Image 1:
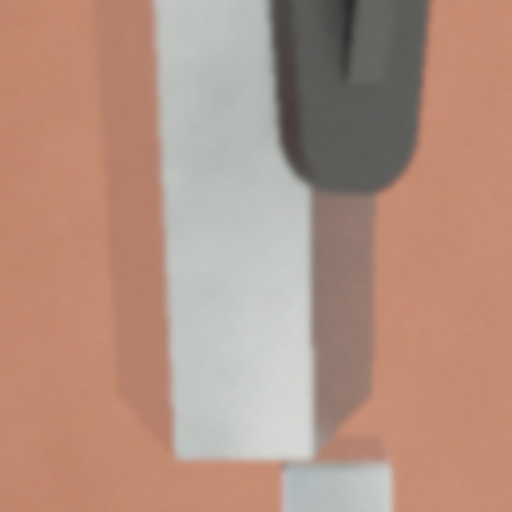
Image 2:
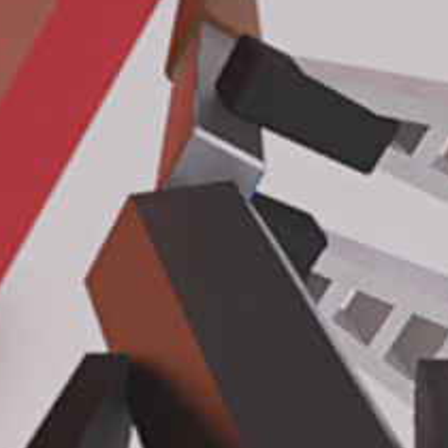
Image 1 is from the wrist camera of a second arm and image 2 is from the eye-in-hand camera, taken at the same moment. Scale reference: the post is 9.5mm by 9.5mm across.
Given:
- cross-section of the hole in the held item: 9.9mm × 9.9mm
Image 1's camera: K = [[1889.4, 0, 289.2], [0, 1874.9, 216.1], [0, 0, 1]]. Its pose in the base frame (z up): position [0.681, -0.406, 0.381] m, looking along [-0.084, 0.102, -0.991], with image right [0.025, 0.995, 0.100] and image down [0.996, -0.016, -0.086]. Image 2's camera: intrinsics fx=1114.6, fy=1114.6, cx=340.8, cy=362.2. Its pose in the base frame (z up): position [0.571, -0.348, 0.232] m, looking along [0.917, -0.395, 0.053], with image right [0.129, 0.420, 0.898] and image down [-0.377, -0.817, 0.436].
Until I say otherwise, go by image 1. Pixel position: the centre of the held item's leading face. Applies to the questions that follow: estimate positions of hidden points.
[245, 398]
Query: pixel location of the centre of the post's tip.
[335, 448]
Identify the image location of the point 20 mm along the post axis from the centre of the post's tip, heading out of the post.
[336, 222]
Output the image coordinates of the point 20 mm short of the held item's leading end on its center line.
[240, 191]
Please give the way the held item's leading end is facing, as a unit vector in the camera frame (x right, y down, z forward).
[0.01, 0.89, 0.46]
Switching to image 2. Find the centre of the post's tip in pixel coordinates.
[209, 184]
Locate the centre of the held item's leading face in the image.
[184, 263]
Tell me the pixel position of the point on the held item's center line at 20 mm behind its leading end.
[237, 372]
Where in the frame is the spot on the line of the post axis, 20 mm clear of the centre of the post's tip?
[207, 254]
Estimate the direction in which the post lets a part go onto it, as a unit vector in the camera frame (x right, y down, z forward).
[-0.09, -0.47, 0.88]
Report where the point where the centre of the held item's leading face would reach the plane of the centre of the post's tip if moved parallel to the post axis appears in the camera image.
[185, 246]
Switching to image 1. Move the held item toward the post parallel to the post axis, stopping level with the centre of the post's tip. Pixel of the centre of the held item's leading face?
[245, 451]
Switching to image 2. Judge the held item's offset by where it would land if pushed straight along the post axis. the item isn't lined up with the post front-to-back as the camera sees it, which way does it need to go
forward, toward the camera
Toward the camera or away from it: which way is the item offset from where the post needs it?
Away
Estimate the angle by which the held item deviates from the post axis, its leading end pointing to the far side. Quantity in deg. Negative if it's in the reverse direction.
-8
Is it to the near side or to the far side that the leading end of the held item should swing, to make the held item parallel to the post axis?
far side
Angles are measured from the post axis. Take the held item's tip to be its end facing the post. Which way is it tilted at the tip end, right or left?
left
